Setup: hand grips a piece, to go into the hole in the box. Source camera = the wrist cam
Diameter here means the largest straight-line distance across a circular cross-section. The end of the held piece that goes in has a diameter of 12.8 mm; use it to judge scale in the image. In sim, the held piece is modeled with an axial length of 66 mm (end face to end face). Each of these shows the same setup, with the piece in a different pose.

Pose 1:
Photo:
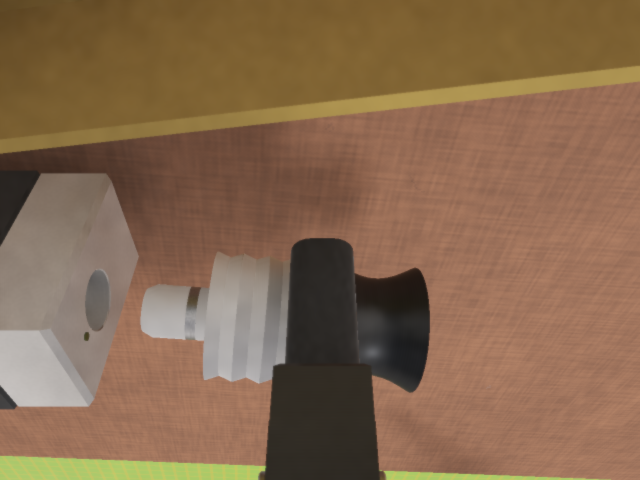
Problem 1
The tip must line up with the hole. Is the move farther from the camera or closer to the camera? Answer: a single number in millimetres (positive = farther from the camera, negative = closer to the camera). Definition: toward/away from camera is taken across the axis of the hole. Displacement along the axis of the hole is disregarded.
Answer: -1

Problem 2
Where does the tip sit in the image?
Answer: (145, 309)

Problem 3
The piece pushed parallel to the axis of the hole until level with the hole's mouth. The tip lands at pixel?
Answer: (99, 309)

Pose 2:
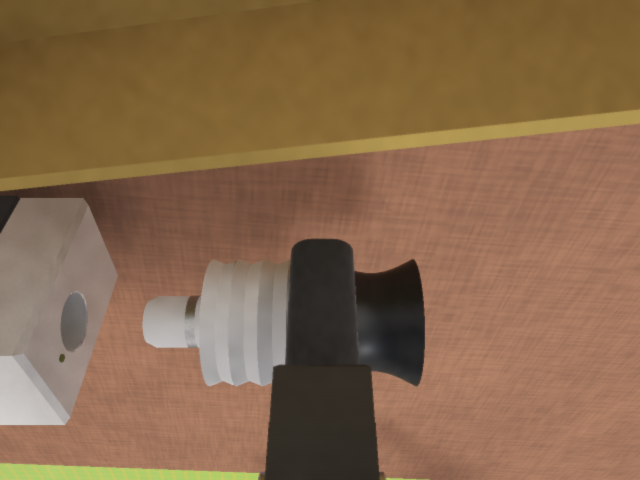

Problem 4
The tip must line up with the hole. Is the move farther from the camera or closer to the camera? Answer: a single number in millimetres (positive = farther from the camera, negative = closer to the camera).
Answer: 0

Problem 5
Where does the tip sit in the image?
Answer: (149, 321)

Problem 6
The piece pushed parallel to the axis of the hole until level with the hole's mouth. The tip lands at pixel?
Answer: (75, 321)

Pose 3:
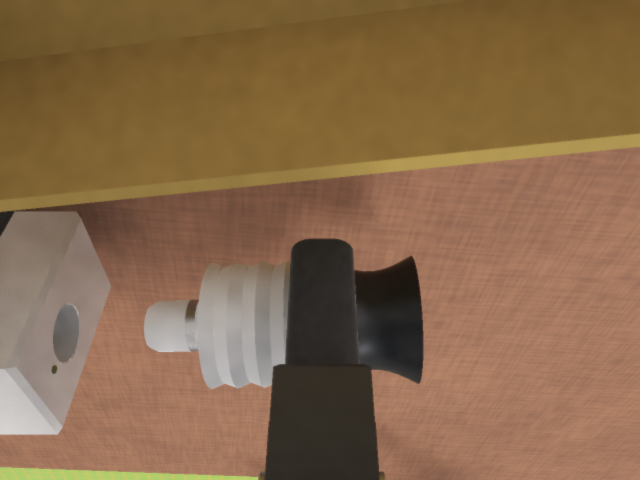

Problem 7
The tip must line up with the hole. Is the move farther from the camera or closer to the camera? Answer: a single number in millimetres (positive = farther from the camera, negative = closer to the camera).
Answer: 2

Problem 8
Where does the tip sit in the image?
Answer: (151, 326)

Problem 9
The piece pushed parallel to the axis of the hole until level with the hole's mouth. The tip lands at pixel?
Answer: (65, 326)

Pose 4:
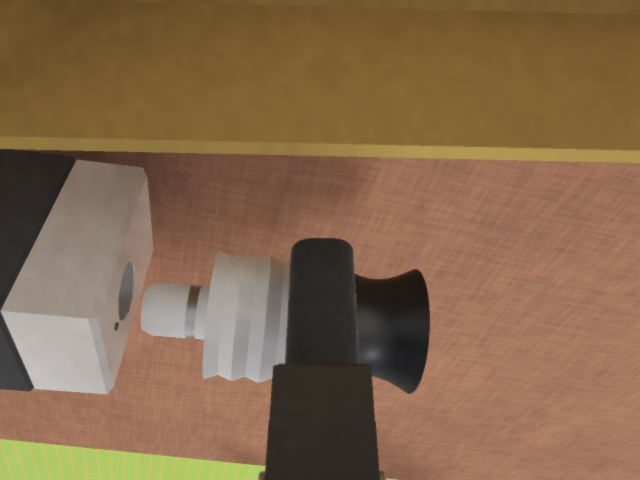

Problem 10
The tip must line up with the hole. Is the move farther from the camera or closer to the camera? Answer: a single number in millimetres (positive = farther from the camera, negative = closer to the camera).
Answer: 2

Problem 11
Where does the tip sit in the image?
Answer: (145, 307)

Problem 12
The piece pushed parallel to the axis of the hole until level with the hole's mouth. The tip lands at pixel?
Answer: (122, 305)

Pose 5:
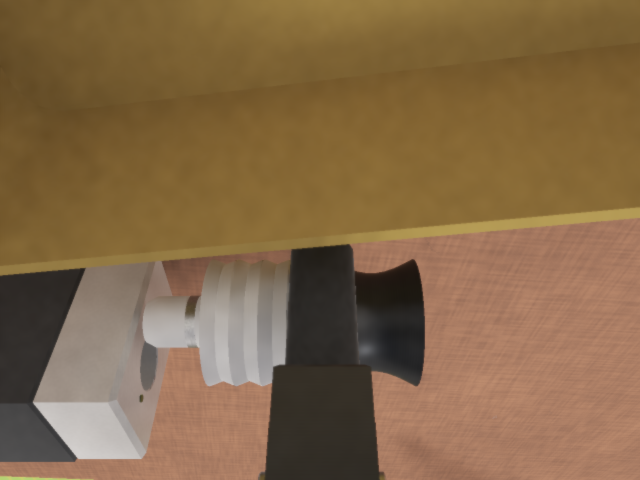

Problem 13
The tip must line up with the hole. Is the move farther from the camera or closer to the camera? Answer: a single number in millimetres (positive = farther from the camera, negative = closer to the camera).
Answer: 12

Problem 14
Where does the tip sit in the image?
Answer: (149, 321)

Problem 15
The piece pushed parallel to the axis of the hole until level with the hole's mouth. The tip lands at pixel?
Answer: (136, 321)
